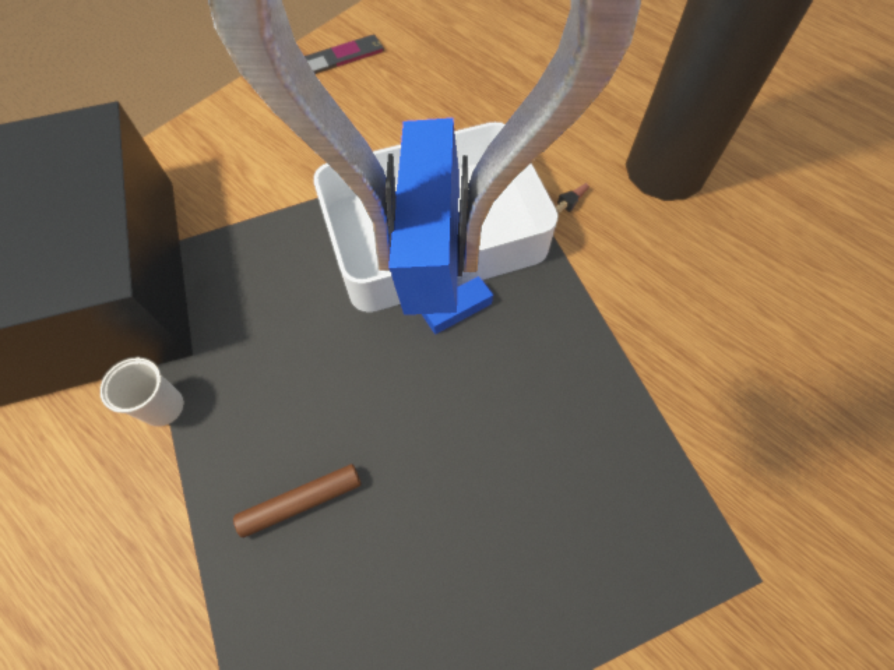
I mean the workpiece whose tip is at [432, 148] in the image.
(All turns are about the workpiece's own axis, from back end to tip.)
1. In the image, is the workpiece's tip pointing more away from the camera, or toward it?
Away

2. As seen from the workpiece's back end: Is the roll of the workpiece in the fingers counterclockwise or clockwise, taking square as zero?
Counterclockwise
